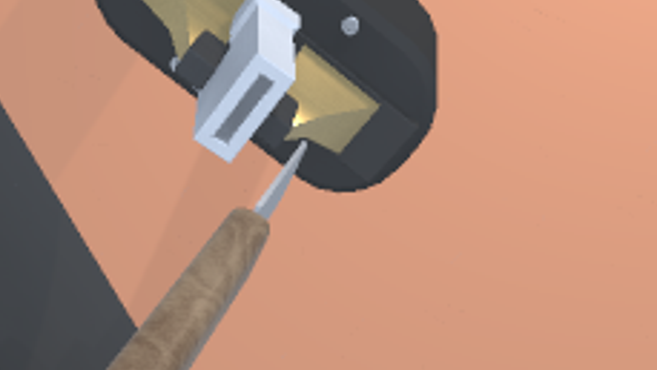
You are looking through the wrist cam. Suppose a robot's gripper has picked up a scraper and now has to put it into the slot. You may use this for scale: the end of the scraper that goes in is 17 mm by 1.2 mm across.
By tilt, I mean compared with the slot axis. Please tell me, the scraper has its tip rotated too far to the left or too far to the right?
Too far to the right.
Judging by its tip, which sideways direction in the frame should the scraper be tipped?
Left
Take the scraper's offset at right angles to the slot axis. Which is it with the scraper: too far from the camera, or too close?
Too far from the camera, 9.6 mm.
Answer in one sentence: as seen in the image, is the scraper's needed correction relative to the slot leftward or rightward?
Its needed correction is leftward.
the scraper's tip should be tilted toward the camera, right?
yes
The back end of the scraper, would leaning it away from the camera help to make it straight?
Yes
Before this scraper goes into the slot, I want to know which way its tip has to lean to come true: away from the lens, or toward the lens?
Toward the lens
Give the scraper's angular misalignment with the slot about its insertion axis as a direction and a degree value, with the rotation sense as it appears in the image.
anticlockwise 14 deg
